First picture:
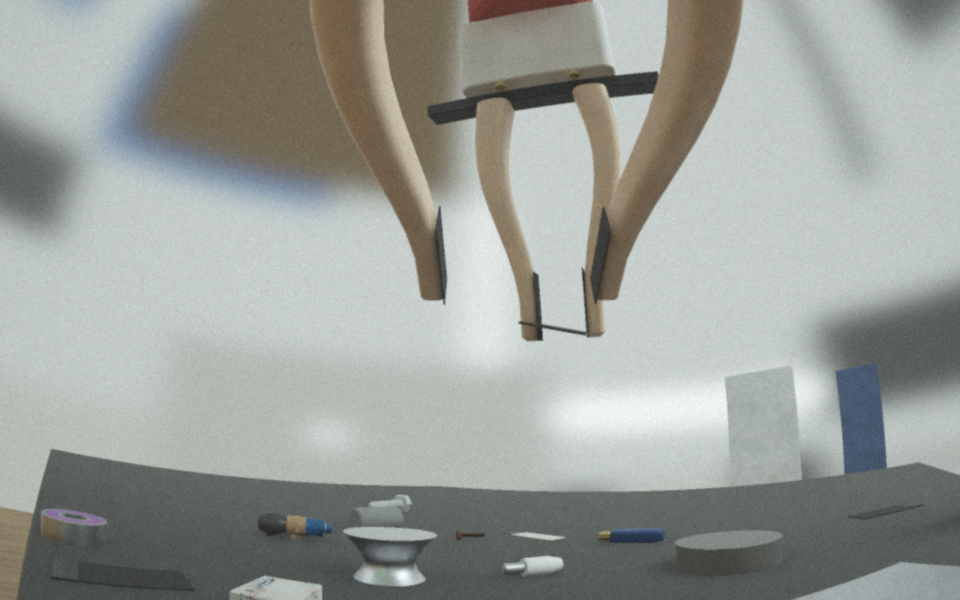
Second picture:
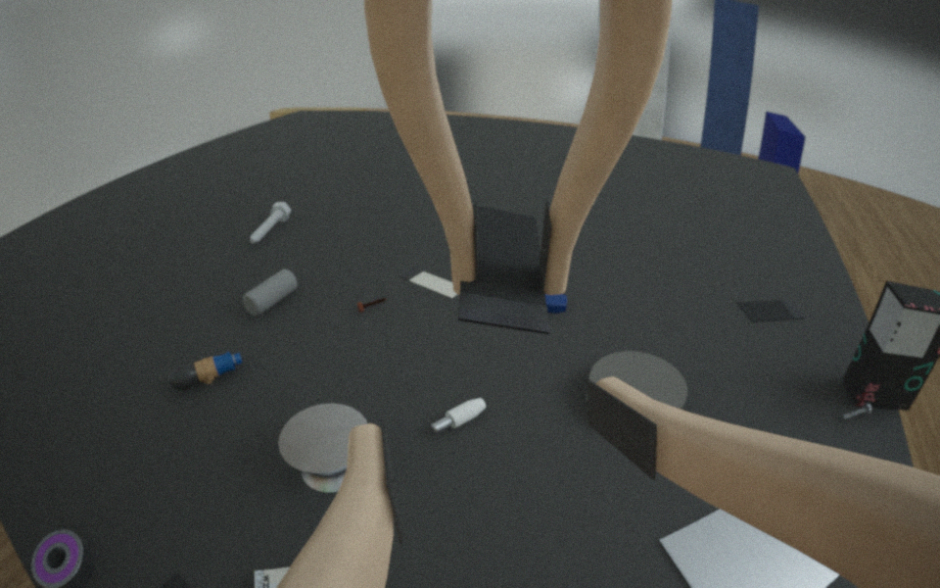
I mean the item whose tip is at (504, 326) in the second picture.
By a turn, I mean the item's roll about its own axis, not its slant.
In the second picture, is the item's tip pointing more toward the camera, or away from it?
Toward
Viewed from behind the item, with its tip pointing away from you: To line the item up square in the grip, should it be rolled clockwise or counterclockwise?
Clockwise
